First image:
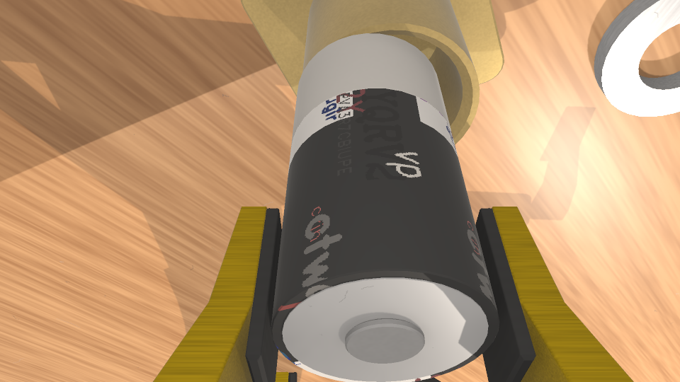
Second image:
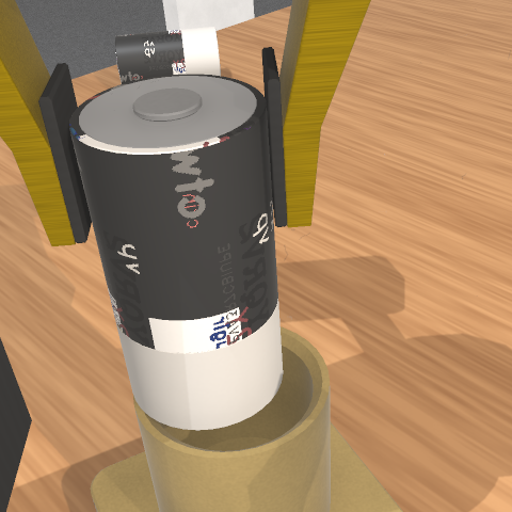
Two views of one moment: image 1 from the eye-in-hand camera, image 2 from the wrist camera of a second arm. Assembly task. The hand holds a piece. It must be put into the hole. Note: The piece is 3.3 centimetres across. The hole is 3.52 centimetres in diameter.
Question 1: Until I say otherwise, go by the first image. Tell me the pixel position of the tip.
[368, 98]

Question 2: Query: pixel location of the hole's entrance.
[389, 107]

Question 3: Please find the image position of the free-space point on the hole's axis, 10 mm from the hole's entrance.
[392, 133]

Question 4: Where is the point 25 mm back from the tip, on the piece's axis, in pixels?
[372, 170]

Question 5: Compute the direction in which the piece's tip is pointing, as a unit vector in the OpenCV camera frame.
[0.00, -0.70, 0.71]

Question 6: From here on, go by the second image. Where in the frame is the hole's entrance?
[231, 382]

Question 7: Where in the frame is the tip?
[207, 375]

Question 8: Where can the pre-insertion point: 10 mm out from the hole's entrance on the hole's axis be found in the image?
[227, 347]

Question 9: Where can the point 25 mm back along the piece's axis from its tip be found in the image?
[194, 282]

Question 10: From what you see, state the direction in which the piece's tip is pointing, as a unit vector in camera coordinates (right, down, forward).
[0.06, 0.79, 0.61]

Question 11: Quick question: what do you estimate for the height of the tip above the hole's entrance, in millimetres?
0

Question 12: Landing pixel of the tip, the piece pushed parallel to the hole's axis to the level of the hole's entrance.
[207, 375]

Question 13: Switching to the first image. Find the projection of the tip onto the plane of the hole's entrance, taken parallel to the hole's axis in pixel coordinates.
[367, 97]

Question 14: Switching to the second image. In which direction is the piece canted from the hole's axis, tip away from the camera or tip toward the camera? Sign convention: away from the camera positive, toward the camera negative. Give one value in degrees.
0.0

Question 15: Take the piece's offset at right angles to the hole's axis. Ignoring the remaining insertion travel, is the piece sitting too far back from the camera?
Yes.

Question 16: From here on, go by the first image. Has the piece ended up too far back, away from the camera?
No

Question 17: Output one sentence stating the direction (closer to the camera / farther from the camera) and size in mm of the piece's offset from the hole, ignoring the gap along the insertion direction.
The piece is 3 mm closer to the camera.

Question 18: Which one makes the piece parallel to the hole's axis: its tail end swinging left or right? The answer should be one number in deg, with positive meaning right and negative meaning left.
0.0

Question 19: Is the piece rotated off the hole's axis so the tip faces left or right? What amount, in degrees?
0.0°
